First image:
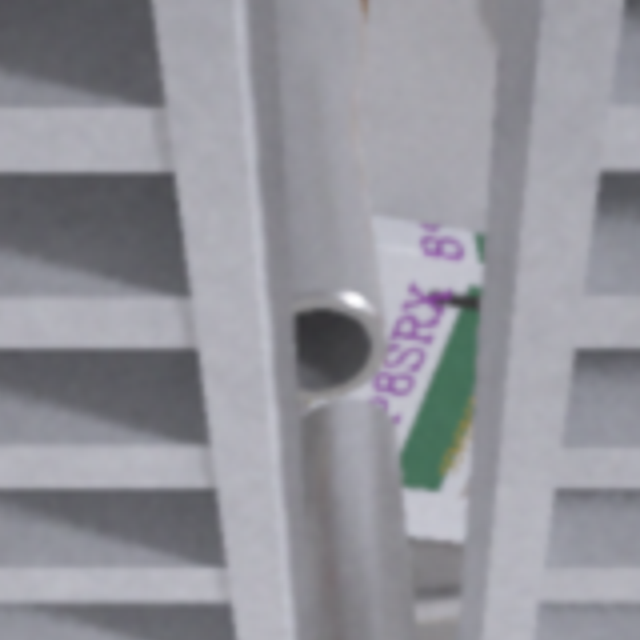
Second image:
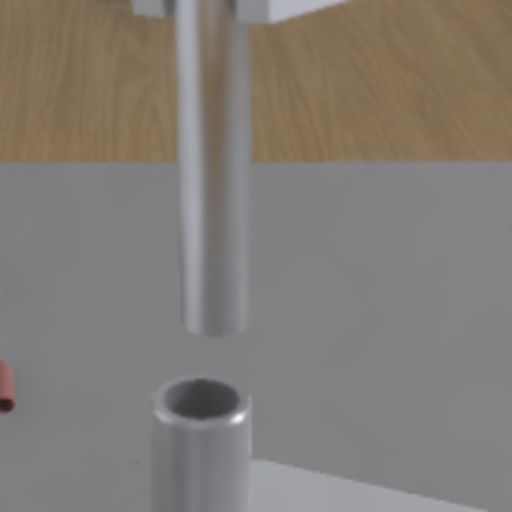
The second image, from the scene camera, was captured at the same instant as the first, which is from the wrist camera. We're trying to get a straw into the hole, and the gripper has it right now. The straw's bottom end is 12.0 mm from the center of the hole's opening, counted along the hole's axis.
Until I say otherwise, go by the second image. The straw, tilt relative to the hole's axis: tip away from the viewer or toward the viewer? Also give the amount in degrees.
Toward, 2 degrees
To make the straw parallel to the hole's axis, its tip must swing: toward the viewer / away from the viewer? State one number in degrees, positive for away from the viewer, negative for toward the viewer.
2
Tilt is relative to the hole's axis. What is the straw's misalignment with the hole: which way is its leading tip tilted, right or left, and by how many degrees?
Right, 2 degrees
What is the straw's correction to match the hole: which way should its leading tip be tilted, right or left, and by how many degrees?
Left, 2 degrees
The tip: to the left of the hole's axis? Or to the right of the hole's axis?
Right
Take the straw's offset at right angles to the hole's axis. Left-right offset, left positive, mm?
-1.9 mm
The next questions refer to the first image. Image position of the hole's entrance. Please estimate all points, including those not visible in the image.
(317, 351)
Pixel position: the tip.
(346, 436)
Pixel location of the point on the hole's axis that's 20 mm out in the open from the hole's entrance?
(337, 512)
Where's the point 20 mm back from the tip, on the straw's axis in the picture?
(360, 609)
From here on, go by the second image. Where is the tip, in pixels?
(216, 320)
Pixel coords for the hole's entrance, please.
(201, 399)
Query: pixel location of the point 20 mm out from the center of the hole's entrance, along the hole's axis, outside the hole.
(202, 267)
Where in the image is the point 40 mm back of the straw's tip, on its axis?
(212, 23)
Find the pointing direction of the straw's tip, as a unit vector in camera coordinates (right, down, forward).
[-0.02, 0.89, 0.46]
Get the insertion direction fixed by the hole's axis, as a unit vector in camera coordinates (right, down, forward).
[-0.05, 0.87, 0.48]
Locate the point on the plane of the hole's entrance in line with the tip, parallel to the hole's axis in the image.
(215, 398)
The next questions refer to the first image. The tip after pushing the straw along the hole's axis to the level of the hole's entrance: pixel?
(334, 340)
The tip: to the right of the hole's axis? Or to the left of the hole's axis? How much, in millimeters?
Right, 1.6 mm
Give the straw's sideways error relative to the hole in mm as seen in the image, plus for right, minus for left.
+1.6 mm
